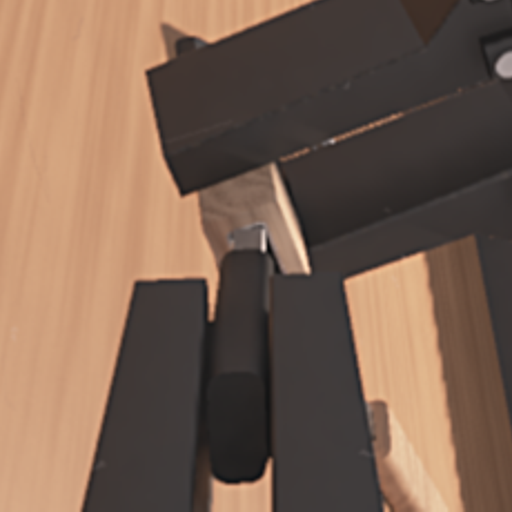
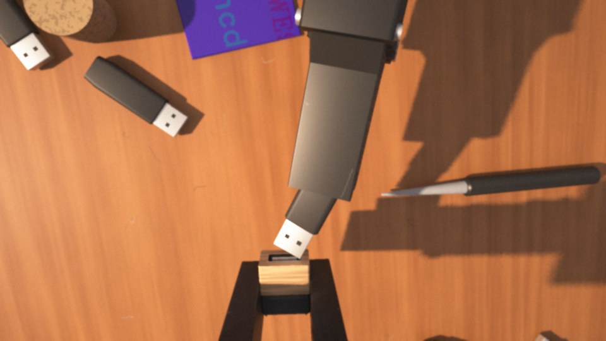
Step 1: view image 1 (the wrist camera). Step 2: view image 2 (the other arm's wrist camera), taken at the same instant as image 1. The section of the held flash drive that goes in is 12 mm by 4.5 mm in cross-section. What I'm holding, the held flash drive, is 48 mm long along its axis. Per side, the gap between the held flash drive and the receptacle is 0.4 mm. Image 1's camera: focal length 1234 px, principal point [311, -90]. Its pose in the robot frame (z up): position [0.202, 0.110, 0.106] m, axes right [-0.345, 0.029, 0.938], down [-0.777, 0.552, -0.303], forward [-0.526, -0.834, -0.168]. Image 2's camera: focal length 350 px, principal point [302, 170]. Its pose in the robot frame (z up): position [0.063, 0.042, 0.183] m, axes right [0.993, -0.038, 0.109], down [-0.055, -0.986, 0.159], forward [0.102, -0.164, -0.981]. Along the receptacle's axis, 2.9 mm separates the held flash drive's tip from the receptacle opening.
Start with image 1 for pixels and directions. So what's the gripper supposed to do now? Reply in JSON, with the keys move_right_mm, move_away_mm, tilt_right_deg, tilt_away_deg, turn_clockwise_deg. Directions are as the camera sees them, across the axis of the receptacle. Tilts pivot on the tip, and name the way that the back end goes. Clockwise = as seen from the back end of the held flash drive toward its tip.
{"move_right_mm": 1.3, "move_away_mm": 1.4, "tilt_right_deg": 5, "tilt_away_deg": 27, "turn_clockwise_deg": -16}
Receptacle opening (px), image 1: [257, 257]
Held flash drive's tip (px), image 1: [250, 267]
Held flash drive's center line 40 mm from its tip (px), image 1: [240, 394]
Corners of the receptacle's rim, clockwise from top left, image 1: [228, 234], [262, 223], [286, 280], [253, 290]
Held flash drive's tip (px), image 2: [288, 249]
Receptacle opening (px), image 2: [284, 257]
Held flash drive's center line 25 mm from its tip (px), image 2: [316, 196]
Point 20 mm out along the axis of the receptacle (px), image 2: [282, 210]
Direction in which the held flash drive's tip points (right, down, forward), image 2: [-0.44, 0.86, 0.26]
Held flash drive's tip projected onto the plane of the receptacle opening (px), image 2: [288, 255]
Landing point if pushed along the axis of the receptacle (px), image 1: [248, 252]
